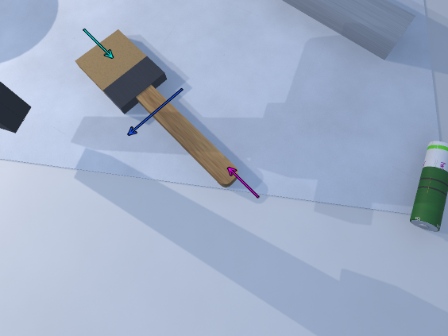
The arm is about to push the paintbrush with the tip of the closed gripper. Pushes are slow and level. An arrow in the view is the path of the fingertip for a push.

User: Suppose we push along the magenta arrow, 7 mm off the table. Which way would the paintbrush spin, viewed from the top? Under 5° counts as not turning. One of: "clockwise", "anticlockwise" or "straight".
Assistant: straight
